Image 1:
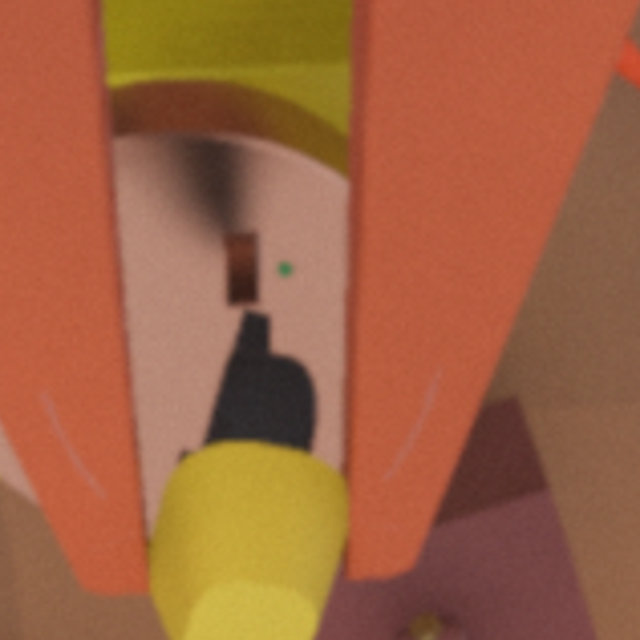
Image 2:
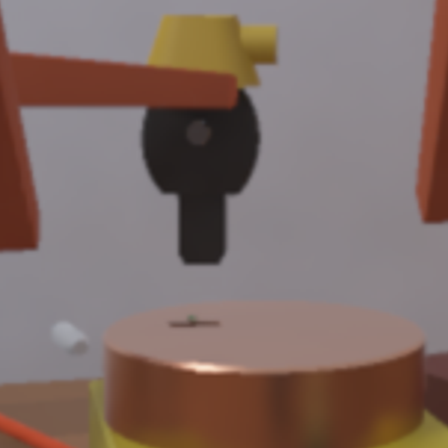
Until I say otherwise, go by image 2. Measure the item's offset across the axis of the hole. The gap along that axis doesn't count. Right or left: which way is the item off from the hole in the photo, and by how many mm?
Right, 1.4 mm
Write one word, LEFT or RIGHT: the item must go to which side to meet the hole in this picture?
LEFT
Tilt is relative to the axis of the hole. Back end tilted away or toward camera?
toward
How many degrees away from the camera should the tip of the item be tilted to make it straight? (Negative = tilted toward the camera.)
-3.7°
